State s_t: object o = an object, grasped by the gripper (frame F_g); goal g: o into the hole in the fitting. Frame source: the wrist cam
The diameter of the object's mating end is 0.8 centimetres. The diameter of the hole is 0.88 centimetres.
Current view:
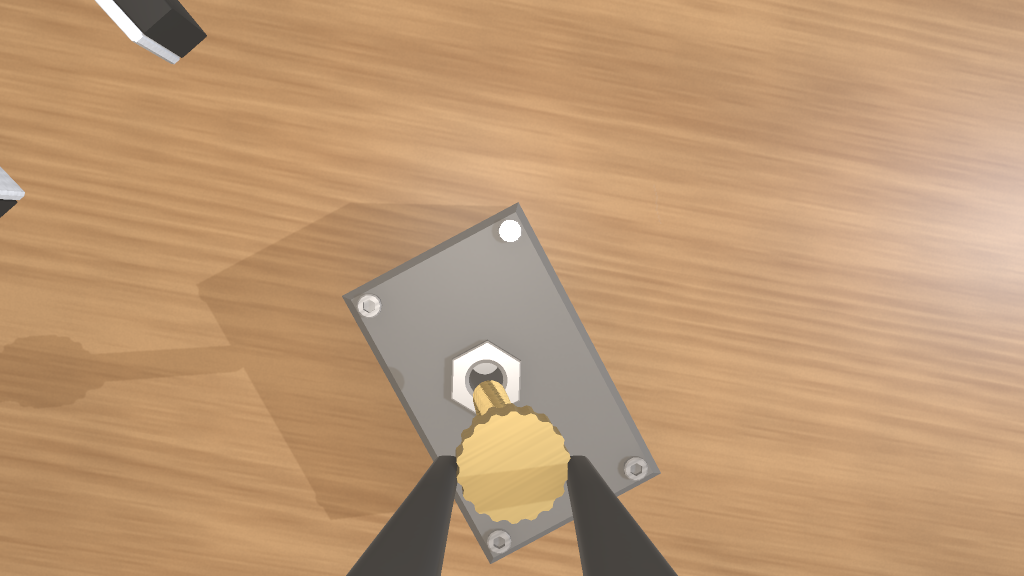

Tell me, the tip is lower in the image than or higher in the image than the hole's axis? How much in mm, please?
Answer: 0 mm
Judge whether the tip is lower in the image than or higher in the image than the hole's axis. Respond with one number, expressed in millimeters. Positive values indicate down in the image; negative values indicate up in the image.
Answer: 0
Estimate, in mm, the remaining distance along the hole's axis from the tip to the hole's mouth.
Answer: Unclear when looking along the axis: probably 8 to 30 mm. A look from the side would settle it.
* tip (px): (489, 396)
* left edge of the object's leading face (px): (472, 397)
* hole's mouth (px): (486, 380)
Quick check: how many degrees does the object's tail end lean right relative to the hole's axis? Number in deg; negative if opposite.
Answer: 3.5
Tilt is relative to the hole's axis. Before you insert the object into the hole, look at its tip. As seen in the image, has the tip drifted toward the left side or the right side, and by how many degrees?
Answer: The left side, 3.5 degrees
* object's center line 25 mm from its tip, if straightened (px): (491, 422)
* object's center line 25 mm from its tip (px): (499, 425)
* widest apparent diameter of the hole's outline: 34 px
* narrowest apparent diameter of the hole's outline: 34 px
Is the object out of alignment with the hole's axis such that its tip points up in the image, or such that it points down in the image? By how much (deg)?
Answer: 1.1° up
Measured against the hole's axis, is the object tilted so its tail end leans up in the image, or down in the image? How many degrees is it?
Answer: 1.1° down
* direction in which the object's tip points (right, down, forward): [-0.11, -0.10, 0.99]
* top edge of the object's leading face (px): (489, 380)
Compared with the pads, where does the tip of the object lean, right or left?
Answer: left
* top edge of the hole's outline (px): (486, 363)
